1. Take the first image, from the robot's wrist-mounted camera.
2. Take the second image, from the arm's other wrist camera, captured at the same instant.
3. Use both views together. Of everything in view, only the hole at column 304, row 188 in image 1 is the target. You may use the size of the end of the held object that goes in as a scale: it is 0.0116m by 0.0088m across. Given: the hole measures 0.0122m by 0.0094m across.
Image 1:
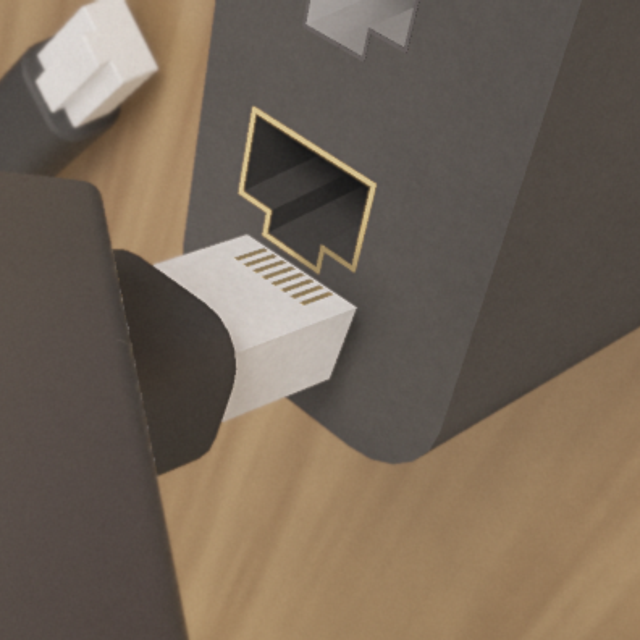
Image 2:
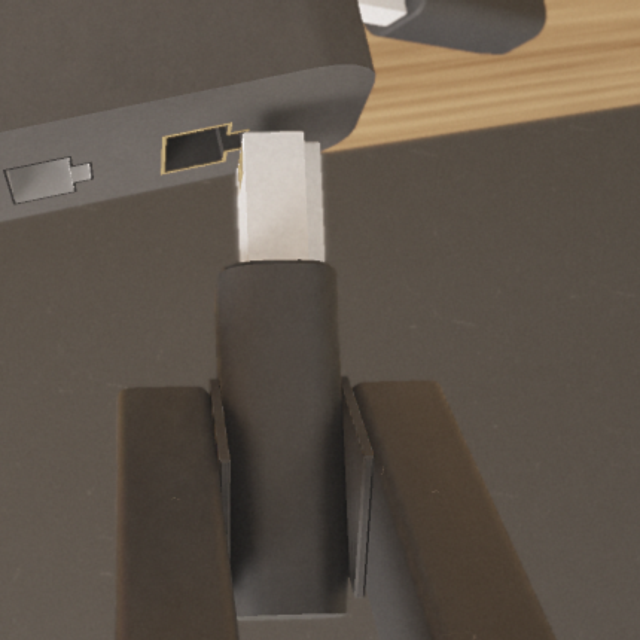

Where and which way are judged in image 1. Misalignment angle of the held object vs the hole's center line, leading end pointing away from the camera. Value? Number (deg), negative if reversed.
9
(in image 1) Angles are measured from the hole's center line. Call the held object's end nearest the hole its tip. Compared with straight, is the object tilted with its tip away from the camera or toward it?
It's tilted with its tip away from the camera.
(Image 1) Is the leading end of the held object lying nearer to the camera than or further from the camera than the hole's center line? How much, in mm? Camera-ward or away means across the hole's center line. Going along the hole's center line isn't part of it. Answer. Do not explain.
further, 4 mm
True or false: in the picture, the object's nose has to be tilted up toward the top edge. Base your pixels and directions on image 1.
True
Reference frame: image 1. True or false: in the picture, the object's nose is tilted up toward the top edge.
False
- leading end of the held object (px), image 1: (289, 305)
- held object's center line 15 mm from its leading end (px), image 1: (156, 354)
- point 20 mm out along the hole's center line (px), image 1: (103, 285)
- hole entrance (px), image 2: (195, 149)
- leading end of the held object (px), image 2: (269, 150)
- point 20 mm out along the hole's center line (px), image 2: (232, 315)
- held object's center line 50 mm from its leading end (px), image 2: (285, 587)
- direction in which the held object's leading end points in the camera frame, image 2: [-0.03, -0.99, 0.10]
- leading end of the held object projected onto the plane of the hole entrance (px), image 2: (263, 125)
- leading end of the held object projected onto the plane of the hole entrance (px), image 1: (316, 291)
